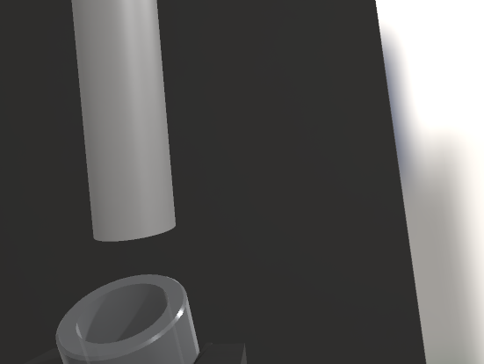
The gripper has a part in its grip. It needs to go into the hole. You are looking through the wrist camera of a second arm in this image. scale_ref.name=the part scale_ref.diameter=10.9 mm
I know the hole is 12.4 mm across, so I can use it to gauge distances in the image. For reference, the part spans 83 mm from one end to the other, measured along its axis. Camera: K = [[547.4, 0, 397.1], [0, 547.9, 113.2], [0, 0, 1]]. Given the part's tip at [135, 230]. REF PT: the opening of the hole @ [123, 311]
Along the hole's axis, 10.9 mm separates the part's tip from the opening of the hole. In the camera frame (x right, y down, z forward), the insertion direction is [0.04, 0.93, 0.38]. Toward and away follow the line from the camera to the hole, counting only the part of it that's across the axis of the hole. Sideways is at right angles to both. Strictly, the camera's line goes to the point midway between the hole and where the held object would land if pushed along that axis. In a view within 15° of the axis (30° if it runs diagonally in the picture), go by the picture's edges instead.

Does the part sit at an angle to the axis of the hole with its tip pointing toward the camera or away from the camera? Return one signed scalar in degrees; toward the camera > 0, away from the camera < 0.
17
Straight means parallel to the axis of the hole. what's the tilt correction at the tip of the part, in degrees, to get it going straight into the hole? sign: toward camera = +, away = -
-17°
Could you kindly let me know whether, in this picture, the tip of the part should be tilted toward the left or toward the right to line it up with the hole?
The tip should be tilted toward the right.
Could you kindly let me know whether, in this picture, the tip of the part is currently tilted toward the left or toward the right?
The tip is tilted toward the left.
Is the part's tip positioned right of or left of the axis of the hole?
right
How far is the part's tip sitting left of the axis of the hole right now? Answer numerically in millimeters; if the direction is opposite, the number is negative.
-4
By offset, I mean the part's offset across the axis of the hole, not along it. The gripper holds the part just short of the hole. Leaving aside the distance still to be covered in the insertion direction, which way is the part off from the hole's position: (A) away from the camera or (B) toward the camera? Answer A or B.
A
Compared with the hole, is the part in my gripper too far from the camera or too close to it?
It's too far from the camera.
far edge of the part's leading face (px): [131, 223]
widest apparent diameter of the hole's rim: 98 px
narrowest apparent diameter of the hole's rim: 50 px
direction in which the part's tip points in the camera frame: [0.06, 1.00, 0.06]
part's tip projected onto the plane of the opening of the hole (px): [151, 290]
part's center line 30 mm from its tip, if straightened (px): [84, 30]
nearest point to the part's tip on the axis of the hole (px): [105, 249]
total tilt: 19 deg
